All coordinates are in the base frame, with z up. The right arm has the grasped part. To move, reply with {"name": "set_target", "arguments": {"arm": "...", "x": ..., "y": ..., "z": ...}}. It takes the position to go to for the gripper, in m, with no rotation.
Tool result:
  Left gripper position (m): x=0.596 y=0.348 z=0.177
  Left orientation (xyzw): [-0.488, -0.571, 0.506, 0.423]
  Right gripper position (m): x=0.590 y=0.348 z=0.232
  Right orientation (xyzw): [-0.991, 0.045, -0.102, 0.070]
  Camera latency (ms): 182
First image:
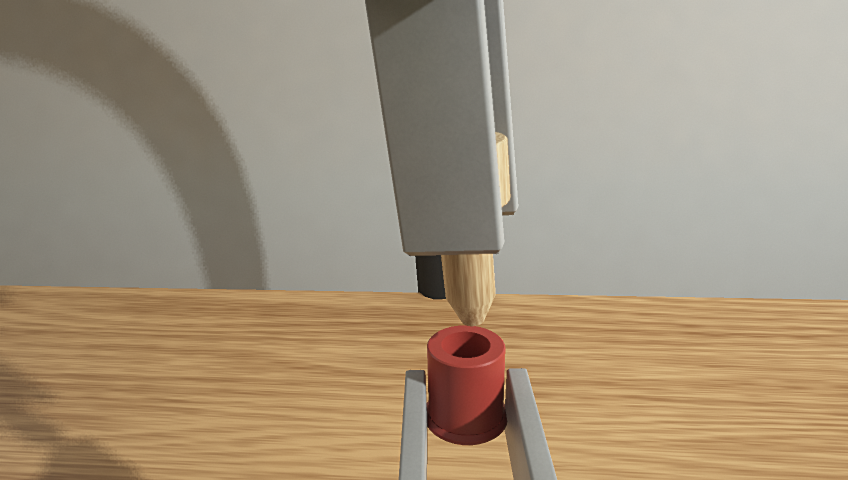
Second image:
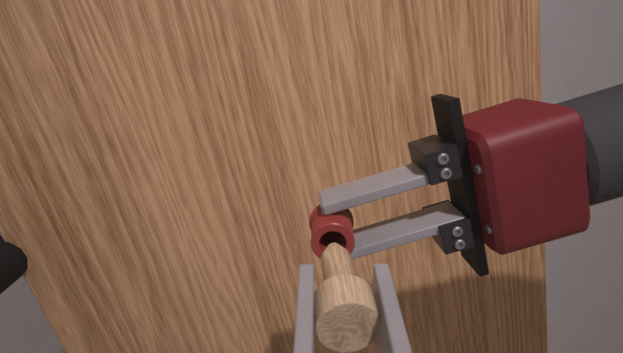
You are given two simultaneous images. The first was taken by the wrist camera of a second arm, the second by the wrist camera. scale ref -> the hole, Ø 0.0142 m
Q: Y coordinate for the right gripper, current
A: 0.348
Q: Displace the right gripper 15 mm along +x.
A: {"name": "set_target", "arguments": {"arm": "right", "x": 0.605, "y": 0.348, "z": 0.232}}
